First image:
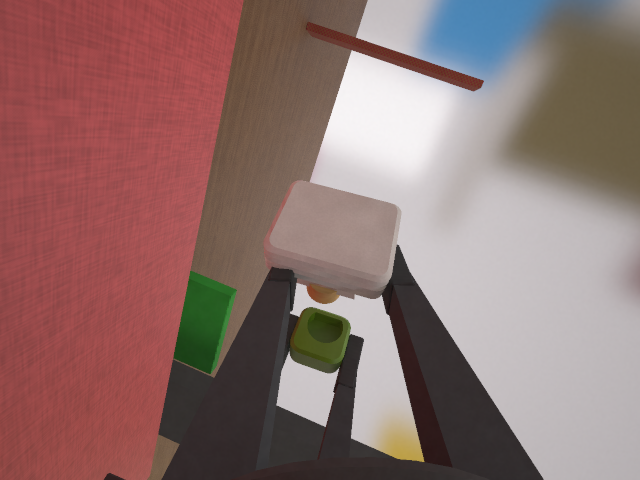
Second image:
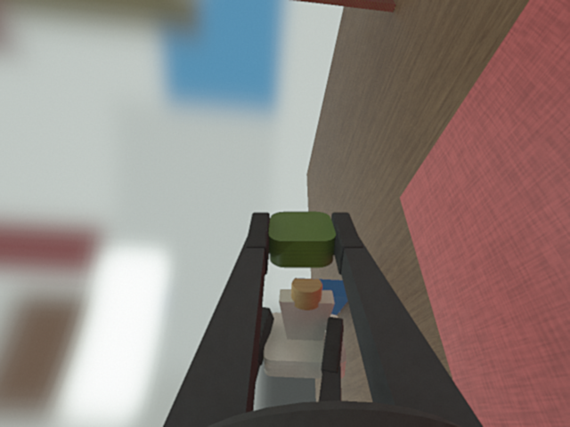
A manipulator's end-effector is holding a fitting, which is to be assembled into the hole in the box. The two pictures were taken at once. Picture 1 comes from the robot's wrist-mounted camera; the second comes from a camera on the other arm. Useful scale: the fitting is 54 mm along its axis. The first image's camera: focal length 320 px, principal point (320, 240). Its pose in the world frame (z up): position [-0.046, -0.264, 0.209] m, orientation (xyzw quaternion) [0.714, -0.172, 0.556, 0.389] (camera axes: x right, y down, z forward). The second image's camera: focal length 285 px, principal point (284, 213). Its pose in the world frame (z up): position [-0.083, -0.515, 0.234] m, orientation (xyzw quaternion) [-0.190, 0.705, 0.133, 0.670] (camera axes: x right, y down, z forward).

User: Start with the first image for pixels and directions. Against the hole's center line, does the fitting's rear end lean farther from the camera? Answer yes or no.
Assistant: no

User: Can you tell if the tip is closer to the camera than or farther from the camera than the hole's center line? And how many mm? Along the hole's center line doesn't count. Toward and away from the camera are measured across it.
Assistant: 5 mm farther

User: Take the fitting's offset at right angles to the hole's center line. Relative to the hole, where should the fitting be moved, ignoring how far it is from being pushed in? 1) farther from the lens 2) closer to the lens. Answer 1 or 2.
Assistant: 2

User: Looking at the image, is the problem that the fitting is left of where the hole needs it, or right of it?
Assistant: It's left of it.
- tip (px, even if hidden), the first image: (323, 288)
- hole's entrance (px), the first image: (325, 325)
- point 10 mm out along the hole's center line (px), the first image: (327, 317)
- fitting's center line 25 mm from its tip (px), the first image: (329, 262)
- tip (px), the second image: (306, 283)
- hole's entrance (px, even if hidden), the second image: (298, 247)
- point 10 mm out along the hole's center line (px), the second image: (298, 262)
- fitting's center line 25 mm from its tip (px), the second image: (305, 317)
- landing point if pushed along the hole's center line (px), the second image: (308, 242)
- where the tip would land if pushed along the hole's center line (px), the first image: (318, 315)
